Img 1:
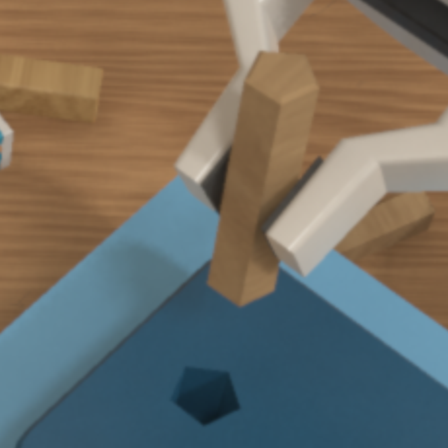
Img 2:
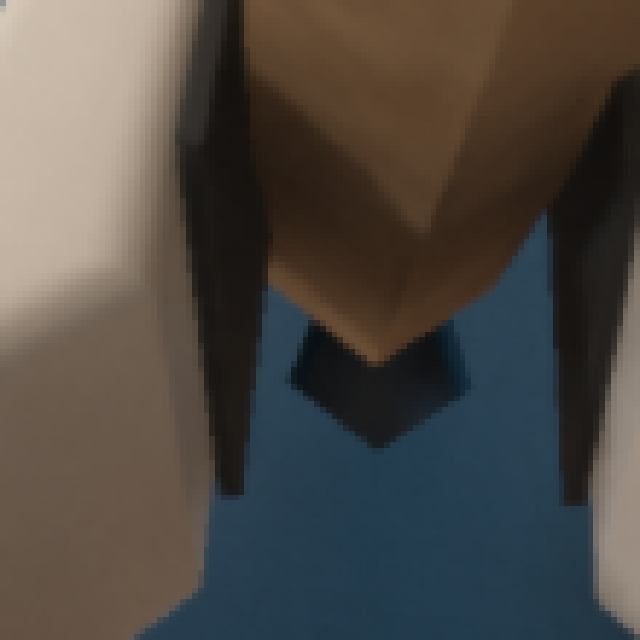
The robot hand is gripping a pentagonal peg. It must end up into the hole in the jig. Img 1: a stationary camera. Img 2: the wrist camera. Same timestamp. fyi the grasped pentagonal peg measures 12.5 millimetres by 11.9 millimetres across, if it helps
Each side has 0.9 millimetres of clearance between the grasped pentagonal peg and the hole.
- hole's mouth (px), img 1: [205, 394]
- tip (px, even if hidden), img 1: [240, 281]
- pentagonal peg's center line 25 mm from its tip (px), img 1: [257, 198]
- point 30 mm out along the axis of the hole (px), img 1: [227, 313]
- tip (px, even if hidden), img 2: [378, 249]
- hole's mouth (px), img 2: [381, 356]
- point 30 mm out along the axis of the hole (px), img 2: [386, 281]
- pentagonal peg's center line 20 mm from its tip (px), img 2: [406, 148]
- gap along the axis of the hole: 0.0410 m
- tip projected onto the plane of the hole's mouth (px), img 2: [373, 362]
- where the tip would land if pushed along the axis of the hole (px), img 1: [209, 394]

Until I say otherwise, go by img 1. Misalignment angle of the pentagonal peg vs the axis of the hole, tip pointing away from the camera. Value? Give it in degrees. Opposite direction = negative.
-1

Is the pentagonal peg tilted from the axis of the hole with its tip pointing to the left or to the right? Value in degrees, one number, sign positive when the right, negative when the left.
2

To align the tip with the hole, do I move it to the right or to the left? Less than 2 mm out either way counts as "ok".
ok

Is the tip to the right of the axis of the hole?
yes

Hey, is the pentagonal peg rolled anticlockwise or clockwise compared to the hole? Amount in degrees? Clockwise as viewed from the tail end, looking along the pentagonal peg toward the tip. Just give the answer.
0°
